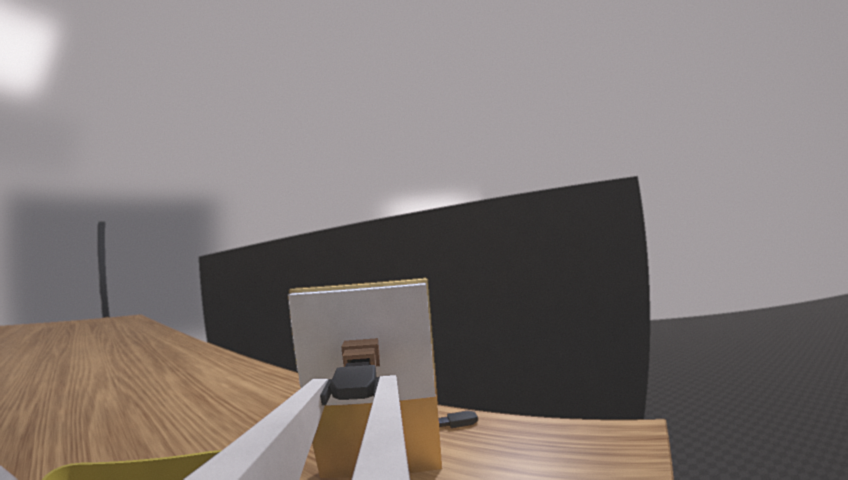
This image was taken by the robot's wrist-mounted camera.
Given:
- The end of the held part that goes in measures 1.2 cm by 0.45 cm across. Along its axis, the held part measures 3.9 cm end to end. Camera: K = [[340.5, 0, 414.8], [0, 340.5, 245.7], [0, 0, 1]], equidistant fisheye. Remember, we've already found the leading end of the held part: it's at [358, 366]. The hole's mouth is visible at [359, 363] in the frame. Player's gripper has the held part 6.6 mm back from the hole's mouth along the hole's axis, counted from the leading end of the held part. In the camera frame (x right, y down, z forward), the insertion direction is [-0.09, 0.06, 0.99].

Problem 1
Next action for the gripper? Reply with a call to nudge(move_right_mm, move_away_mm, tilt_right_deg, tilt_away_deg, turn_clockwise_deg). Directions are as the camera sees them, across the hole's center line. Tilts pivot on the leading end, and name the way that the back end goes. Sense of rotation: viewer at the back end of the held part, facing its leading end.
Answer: nudge(0.0, 0.1, 0, 0, 0)

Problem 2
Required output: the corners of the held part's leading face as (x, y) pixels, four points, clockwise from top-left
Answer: [346, 363], [369, 361], [370, 369], [347, 371]

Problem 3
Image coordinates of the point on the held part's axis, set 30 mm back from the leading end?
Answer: [353, 386]

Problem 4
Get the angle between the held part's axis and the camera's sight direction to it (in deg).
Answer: 17°

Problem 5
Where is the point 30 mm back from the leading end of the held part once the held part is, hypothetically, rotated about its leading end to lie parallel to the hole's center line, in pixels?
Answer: [353, 386]

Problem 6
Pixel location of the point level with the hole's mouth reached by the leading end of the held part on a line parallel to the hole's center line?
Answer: [359, 362]
